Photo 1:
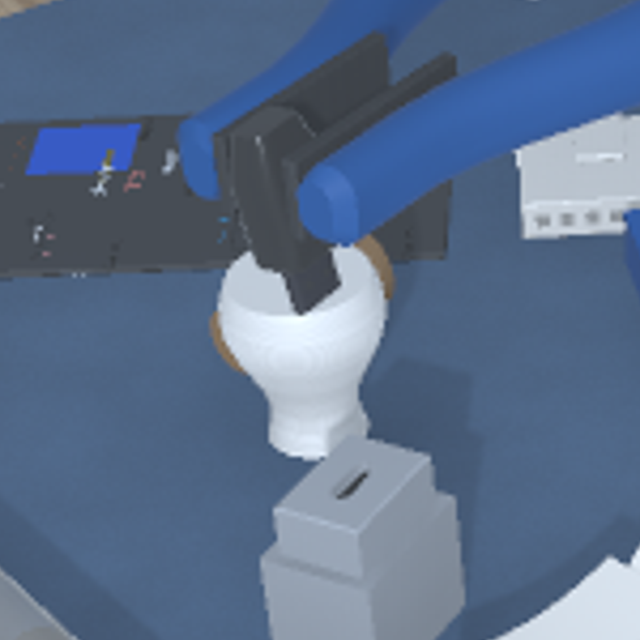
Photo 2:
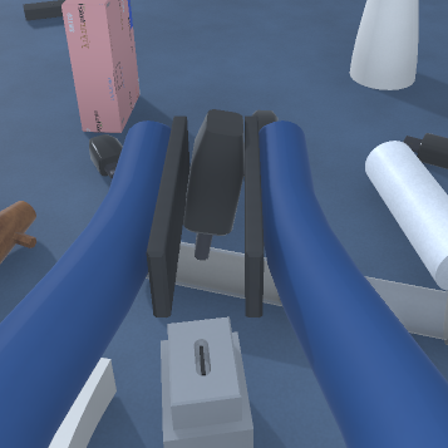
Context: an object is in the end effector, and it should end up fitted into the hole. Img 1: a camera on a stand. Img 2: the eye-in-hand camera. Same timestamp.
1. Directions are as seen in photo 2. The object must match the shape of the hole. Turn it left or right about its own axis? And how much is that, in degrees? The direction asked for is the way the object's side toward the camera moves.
right, 8°
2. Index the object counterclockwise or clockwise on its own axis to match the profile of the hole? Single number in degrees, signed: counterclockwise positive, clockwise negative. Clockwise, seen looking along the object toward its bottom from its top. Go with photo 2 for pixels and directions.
+8
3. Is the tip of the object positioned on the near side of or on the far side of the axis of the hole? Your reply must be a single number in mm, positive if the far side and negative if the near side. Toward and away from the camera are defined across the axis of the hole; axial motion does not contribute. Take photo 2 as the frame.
+0.9
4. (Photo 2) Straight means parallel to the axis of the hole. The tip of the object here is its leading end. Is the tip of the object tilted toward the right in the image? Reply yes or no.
no
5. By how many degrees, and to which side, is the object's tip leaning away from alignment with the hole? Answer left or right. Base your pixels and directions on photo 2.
10 degrees, left
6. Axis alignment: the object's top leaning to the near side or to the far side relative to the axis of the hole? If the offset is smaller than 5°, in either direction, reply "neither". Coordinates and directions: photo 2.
neither
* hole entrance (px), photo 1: (352, 480)
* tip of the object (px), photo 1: (318, 299)
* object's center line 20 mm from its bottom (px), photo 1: (274, 159)
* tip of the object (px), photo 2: (202, 245)
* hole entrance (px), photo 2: (202, 356)
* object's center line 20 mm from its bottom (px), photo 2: (220, 149)
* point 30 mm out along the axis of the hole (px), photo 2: (196, 245)
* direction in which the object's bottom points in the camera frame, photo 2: [-0.18, 0.86, 0.48]
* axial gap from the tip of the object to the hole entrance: 29.0 mm
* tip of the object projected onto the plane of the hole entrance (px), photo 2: (207, 352)
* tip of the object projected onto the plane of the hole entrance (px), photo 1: (341, 481)
